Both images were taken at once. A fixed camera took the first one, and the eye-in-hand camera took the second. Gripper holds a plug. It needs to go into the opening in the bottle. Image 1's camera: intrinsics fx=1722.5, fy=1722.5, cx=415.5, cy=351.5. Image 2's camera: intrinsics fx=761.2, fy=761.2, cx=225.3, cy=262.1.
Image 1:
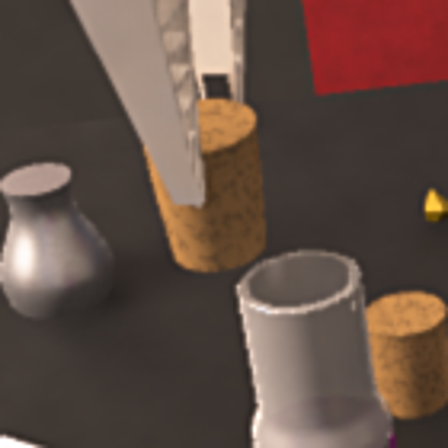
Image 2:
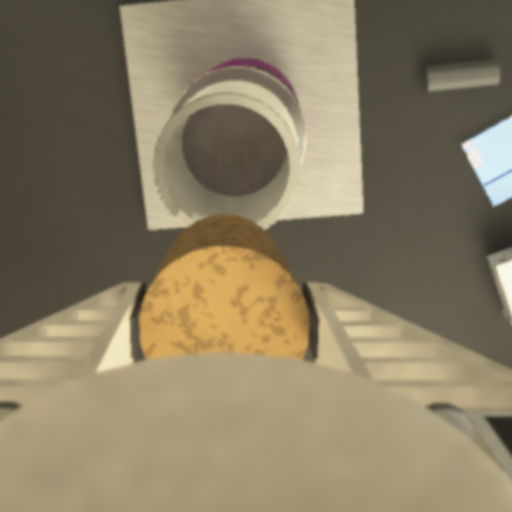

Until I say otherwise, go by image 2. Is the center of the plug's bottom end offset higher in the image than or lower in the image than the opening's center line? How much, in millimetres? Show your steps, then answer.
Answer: Leading end at x=224, y=270, opening at x=226, y=168
Gap along the axis ≈ 11.6 mm
Pushed straight in, it lands at x=227, y=256
Its miss has a component of 88.0 px toward the bottom of the picture
Scale that way ≈ 3.86 px/mm
Offset = 88.0 / 3.86 = 22.8 mm
Answer: Lower, 22.8 mm
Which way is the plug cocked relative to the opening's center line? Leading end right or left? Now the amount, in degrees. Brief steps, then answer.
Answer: Leading end at x=224, y=270
30 mm back along its center line: x=224, y=311
If it were straight, that would be at x=215, y=314
The difference has a component of 9.0 px right
At about 4.88 px/mm, that's 9.0 / 4.88 = 1.8 mm
Its rear end leans asin(1.8 / 30) = 3° that way, so its leading end points left
Answer: Left, 3 degrees
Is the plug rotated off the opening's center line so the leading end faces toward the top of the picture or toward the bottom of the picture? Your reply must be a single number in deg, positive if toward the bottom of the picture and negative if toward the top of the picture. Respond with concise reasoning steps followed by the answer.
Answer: Leading end at x=224, y=270
30 mm back along its center line: x=224, y=311
If it were straight, that would be at x=215, y=314
The difference has a component of 3.4 px toward the top of the picture
At about 4.58 px/mm, that's 3.4 / 4.58 = 0.7 mm
Its rear end leans asin(0.7 / 30) = 1° that way, so its leading end points toward the bottom of the picture
Answer: +1
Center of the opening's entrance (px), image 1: x=299, y=280
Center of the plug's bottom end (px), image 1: x=220, y=246
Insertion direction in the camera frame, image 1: [0.10, 0.85, 0.52]
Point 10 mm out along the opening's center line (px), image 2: x=223, y=175
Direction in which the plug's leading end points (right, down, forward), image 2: [0.00, -0.27, 0.96]
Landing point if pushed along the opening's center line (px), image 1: x=226, y=279
